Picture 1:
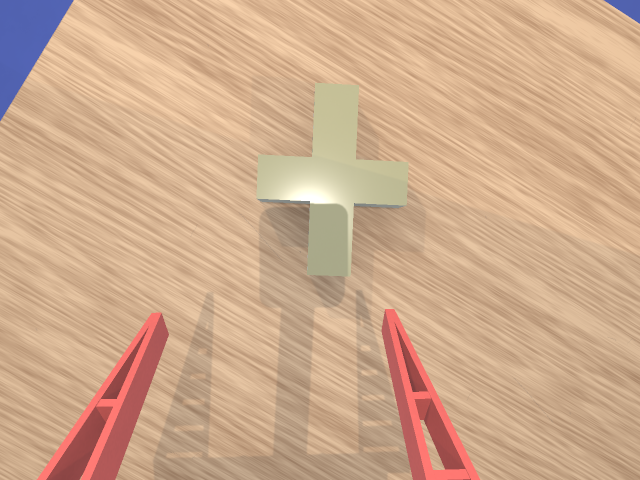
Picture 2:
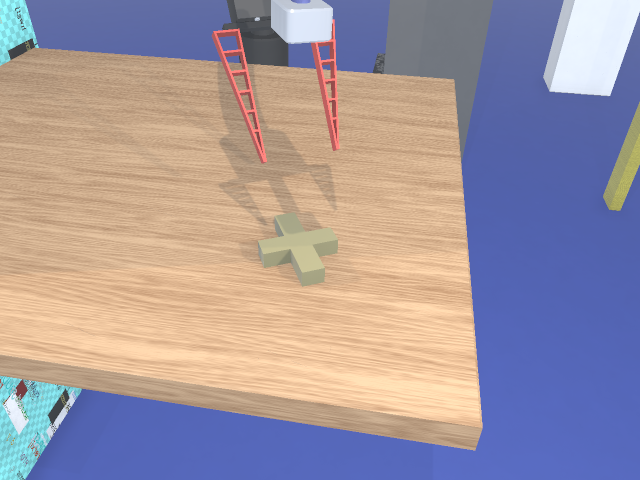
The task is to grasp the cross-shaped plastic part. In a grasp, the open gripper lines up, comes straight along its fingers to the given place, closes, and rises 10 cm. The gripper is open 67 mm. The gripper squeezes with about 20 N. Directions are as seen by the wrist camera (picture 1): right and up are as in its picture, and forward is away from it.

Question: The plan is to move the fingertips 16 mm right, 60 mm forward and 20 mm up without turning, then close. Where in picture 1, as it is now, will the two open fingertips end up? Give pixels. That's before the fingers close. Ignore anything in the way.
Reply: (253, 252) and (395, 250)

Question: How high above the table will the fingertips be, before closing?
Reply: 10 mm

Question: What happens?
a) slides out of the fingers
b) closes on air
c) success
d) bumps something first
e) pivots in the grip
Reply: c
